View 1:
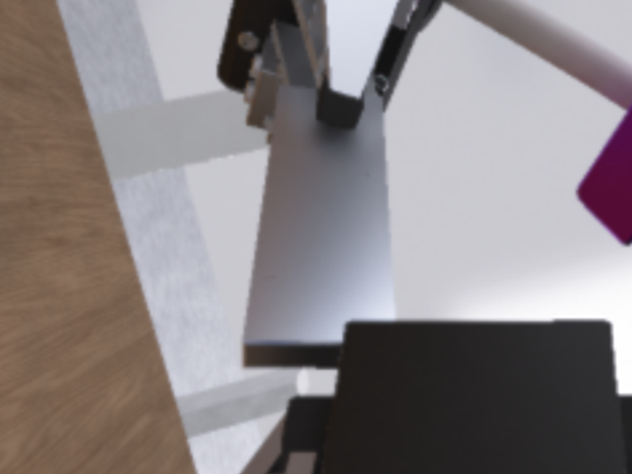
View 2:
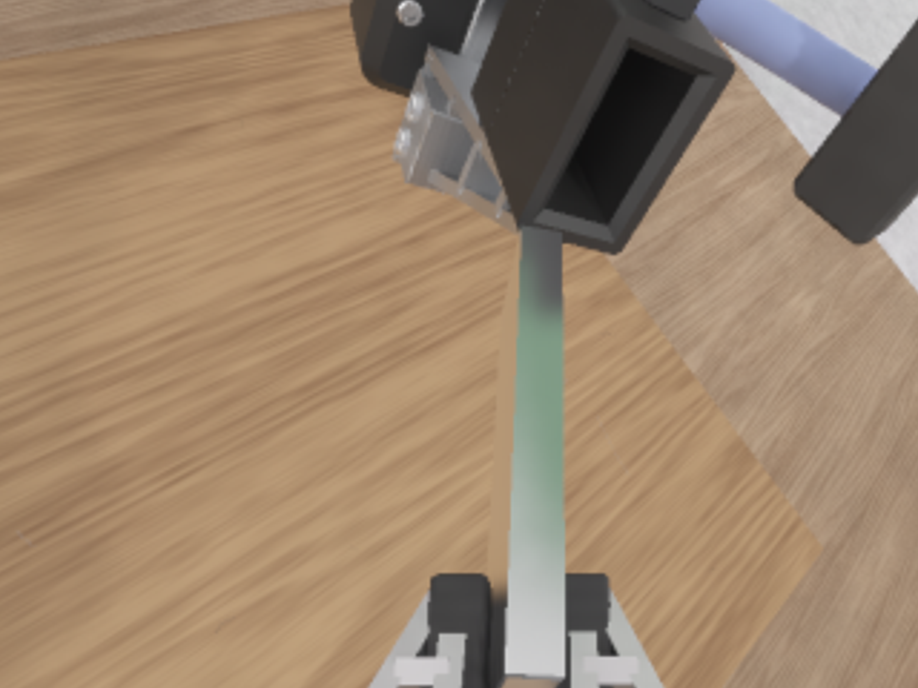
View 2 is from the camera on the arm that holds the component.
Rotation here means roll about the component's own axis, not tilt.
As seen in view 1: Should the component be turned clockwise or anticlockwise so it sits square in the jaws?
Clockwise

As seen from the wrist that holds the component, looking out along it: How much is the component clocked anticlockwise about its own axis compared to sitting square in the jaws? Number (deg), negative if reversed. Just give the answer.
-12.4
